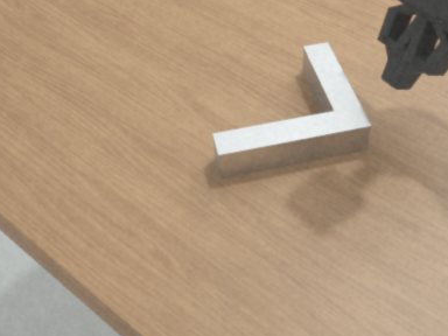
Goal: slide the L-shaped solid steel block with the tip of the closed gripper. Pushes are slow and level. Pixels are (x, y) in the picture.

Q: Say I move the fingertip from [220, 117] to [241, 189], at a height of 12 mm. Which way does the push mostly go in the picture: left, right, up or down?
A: down

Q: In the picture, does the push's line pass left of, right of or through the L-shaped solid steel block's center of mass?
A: Left of it

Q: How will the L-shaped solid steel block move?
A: It slides, and turns counterclockwise by about 40° (seen from above).
